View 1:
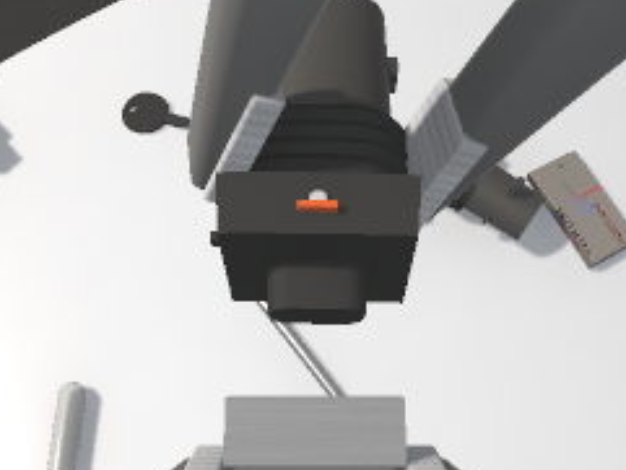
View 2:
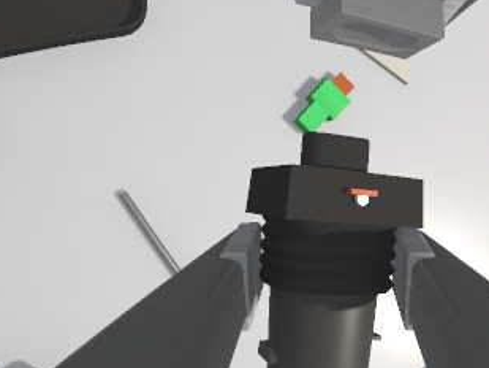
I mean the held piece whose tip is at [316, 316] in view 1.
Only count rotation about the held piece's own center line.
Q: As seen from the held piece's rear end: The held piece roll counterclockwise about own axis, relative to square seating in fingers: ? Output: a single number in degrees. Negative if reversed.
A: -25
